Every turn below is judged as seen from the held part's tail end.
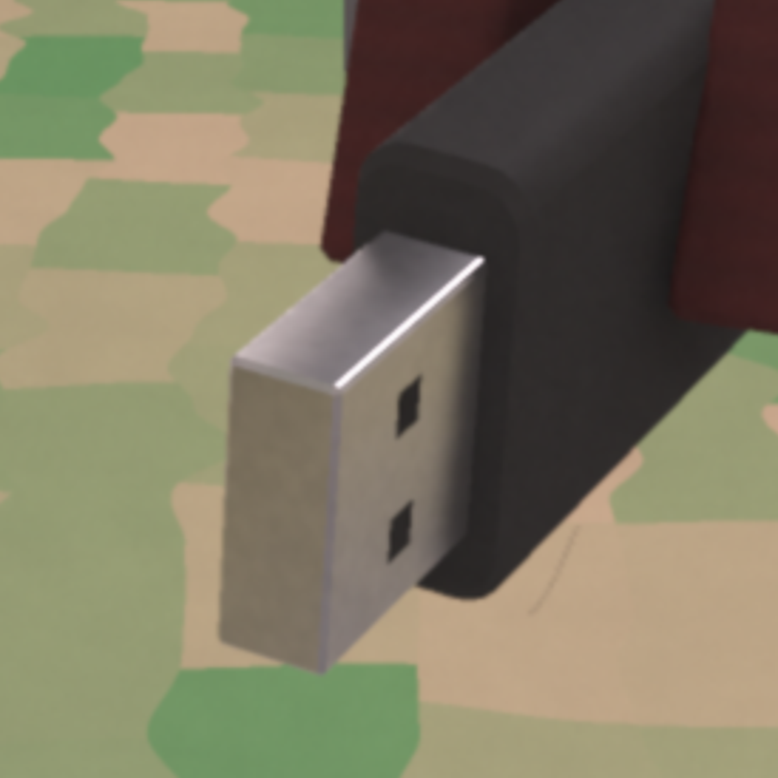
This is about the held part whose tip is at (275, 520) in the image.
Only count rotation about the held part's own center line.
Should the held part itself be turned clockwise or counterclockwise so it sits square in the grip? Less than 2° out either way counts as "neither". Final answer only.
Clockwise
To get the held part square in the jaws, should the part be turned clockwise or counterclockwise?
Clockwise
